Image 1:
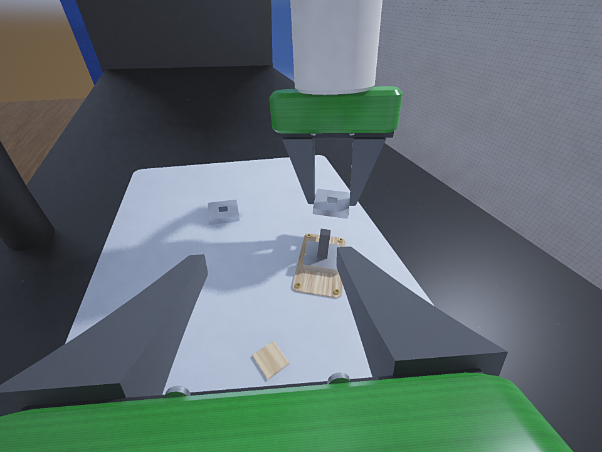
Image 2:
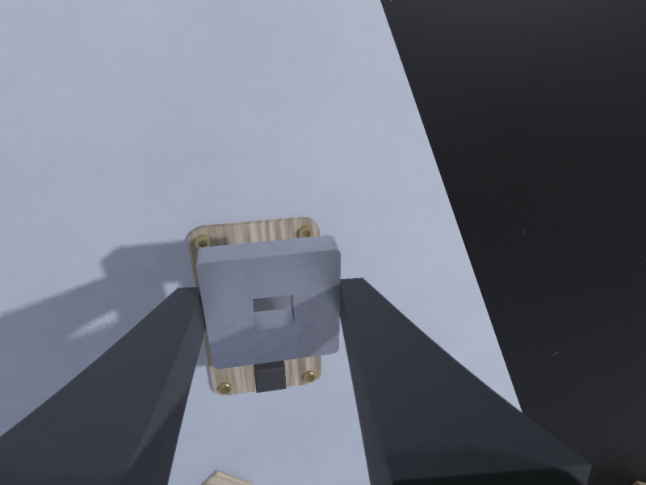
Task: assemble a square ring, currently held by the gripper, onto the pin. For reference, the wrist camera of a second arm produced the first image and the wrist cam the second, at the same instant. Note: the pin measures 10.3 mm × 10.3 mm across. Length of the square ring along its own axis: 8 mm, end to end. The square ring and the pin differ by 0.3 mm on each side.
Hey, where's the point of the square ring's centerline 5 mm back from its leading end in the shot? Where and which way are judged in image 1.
[331, 202]
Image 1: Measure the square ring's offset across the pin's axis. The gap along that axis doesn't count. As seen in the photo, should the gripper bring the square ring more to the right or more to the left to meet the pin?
It should bring it more to the left.
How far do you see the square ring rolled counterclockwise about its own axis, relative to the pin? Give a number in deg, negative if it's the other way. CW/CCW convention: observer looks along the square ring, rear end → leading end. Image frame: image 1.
0
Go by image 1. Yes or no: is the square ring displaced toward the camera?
No
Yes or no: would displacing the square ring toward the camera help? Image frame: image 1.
Yes
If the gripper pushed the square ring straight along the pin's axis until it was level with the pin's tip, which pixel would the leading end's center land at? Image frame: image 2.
[270, 285]
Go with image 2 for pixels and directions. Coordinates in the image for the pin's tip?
[270, 381]
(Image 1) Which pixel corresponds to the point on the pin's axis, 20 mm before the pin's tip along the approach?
[327, 216]
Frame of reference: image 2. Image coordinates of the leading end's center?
[271, 295]
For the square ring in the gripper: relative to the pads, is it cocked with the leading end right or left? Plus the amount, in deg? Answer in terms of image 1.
Unclear from this view: somewhere between 13° left and 19° right. A closer look or another angle would help.
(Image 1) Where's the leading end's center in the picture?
[331, 206]
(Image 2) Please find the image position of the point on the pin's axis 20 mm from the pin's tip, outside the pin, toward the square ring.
[276, 430]
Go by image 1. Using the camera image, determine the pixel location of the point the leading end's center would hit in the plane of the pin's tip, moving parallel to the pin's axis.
[330, 209]
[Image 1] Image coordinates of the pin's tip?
[325, 232]
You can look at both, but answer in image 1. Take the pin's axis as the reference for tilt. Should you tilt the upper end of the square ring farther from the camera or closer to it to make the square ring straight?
farther
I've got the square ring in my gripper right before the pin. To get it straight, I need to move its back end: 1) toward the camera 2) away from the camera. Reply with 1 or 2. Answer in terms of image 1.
2
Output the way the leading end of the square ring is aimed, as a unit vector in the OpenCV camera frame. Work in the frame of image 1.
[-0.04, 0.74, 0.67]
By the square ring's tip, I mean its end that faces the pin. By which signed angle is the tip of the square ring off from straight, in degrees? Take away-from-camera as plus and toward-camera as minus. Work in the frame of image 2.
-2°
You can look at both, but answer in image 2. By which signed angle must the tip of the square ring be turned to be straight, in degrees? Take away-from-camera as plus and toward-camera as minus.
+2°
